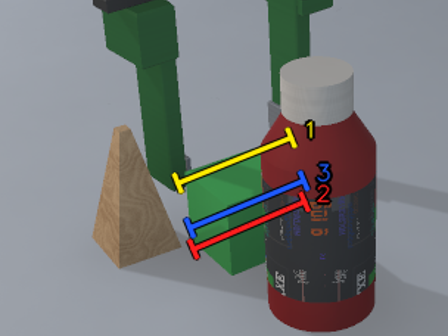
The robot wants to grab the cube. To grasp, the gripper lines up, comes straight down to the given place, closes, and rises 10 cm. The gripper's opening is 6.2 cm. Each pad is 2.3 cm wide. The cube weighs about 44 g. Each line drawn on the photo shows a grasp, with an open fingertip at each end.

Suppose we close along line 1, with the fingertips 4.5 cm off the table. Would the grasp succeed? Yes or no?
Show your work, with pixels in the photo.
Open fingertips: [177, 183] and [291, 137]
Way in: clear.
Between the pads: nothing. They close 0.8 cm short of it.
Answer: No
